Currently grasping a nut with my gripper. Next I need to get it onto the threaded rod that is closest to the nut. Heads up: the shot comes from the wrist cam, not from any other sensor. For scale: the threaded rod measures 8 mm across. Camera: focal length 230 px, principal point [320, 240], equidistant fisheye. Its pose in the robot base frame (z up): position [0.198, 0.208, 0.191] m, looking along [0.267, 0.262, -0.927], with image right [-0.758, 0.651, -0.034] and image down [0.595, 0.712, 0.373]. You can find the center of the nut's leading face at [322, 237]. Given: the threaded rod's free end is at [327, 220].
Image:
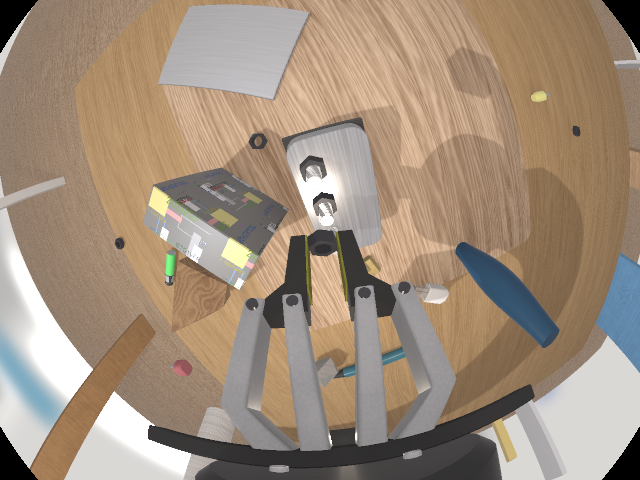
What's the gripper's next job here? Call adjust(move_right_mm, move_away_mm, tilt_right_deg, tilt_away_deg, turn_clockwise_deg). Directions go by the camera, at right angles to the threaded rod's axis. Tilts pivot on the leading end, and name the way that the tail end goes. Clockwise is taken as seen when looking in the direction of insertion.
adjust(3.7, 0.3, 1, -12, 0)
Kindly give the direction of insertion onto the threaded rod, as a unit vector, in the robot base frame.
[-0.16, -0.33, -0.93]
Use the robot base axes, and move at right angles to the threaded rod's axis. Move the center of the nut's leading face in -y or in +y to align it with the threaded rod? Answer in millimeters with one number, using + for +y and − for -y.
2.2
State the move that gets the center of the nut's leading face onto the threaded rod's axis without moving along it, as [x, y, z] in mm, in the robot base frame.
[-2.9, 2.2, -0.3]
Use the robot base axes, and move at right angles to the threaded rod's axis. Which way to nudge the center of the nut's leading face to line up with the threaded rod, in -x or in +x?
-x
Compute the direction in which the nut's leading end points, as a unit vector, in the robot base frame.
[-0.28, -0.48, -0.83]
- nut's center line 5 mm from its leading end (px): [322, 245]
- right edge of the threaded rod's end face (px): [334, 219]
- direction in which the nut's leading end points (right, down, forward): [-0.07, -0.82, 0.57]
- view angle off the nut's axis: 55 degrees
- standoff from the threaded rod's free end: 12.9 mm
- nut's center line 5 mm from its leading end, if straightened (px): [322, 244]
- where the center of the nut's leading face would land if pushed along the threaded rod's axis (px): [320, 221]
